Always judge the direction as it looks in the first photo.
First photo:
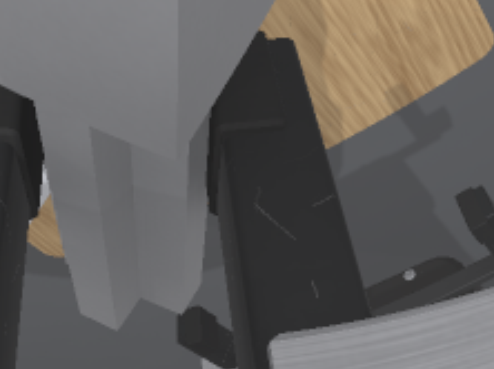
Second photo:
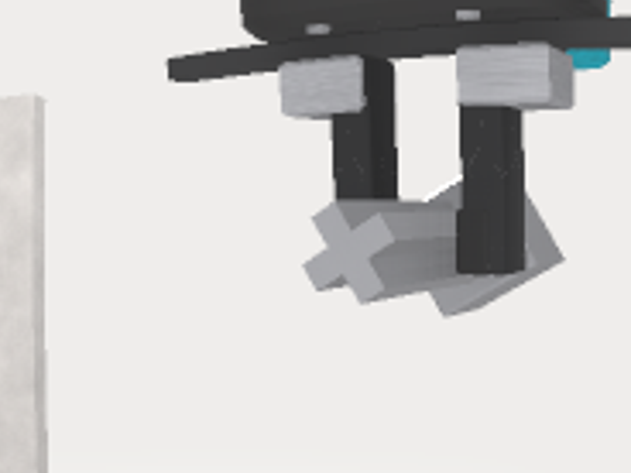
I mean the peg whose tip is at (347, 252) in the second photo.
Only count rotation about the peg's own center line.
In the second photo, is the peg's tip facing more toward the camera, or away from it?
toward
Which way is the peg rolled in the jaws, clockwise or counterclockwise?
clockwise
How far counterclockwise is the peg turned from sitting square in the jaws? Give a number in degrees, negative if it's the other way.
-30
